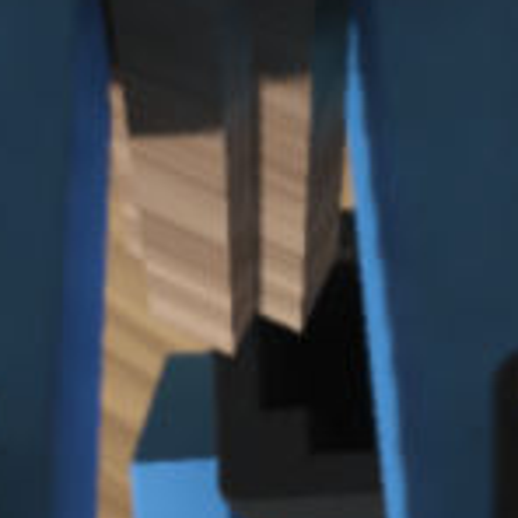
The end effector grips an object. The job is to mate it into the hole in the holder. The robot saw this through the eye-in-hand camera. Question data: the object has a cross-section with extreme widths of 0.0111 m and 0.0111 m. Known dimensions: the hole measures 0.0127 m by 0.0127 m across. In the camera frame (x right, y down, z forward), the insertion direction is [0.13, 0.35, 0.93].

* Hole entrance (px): [356, 350]
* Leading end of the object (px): [232, 251]
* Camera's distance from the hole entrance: 19.5 cm
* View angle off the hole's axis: 11°
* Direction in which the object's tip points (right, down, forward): [-0.01, 0.44, 0.90]

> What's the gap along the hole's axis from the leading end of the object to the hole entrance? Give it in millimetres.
Unclear from nearly end-on: about 10 to 30 mm. A look from the side would settle it.
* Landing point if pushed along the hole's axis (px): [278, 314]

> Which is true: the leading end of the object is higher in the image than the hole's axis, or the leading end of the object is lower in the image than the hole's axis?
Higher

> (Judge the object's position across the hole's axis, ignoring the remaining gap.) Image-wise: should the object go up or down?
Down

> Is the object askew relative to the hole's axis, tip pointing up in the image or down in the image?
Down

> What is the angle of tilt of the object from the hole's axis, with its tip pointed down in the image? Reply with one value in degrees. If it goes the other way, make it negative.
5

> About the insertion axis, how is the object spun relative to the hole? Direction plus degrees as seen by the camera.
CW 27°

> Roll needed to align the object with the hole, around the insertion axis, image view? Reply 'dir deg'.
ccw 27

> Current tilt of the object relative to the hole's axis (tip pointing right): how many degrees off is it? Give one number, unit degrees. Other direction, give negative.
-8
